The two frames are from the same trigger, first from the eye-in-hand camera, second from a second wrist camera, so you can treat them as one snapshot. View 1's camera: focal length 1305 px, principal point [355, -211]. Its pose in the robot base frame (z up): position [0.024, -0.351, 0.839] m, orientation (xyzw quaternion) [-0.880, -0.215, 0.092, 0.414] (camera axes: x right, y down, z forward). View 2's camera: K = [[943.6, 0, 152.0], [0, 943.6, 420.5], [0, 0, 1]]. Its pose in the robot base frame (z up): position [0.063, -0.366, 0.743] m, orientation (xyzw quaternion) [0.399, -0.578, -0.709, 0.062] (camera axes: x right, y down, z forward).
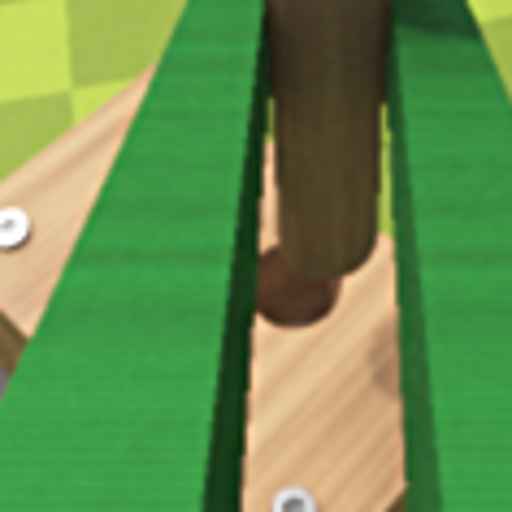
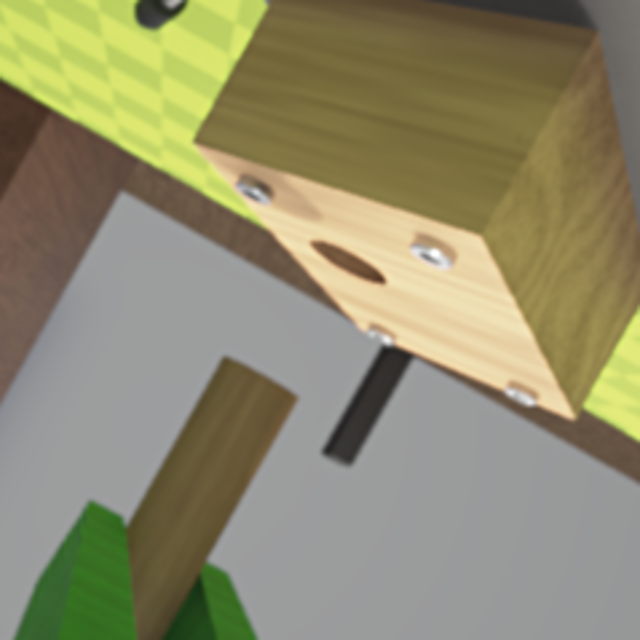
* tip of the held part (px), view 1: [327, 233]
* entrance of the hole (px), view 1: [294, 283]
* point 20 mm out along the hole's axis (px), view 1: [290, 166]
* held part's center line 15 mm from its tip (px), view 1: [327, 132]
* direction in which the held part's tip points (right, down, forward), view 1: [-0.02, 0.77, 0.64]
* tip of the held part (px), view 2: [260, 377]
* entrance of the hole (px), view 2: [348, 262]
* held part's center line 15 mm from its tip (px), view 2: [189, 503]
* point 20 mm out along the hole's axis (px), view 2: [256, 423]
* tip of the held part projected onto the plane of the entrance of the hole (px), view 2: [336, 243]
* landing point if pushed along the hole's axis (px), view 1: [327, 322]

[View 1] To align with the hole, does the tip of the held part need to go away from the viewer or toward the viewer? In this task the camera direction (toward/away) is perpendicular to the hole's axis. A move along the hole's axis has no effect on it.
away

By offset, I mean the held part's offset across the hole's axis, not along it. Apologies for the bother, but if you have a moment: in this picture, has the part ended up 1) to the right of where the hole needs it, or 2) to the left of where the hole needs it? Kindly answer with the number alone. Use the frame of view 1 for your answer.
1

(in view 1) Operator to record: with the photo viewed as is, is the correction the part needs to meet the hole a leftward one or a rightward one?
Leftward
